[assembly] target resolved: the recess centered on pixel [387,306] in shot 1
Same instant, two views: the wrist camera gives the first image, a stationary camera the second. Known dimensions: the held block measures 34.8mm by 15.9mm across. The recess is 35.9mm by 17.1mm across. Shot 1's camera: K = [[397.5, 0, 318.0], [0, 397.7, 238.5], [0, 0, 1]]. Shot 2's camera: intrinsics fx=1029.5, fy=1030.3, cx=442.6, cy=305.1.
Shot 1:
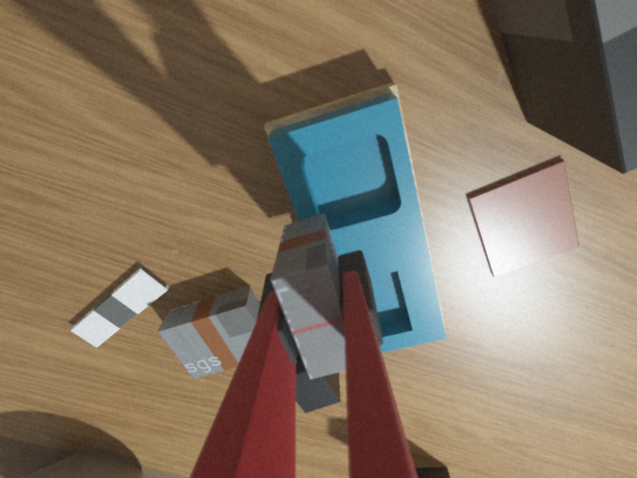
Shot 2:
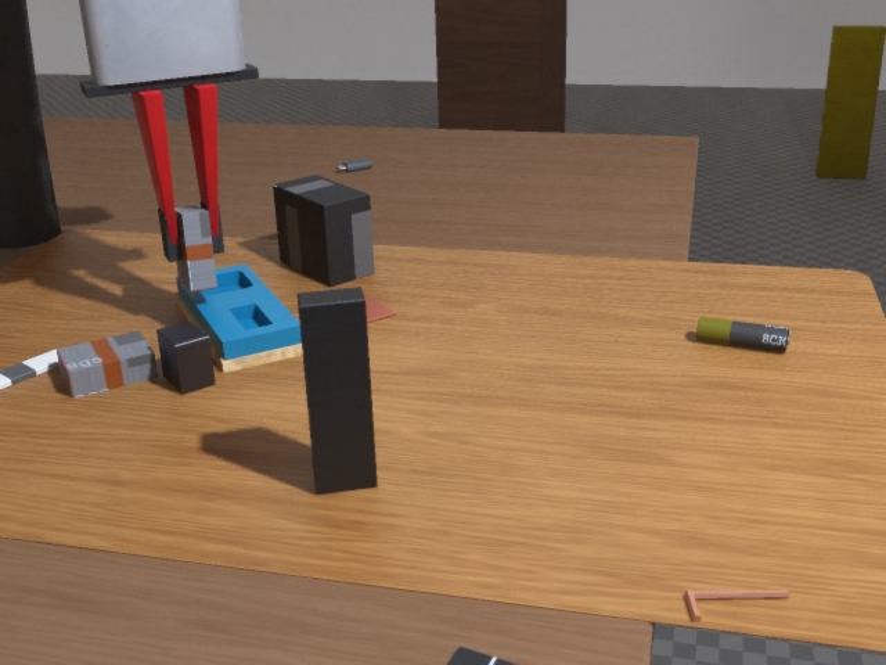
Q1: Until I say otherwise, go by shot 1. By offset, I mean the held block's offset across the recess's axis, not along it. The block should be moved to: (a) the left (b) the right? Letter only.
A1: b
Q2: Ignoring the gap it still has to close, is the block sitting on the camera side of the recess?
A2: Yes
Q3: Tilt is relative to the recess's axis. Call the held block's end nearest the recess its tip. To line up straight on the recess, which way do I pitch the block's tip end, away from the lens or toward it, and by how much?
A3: Toward the lens, 10°
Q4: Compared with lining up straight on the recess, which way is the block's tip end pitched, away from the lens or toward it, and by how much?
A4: Away from the lens, 10°
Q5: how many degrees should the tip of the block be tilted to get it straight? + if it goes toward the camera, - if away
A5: +10°
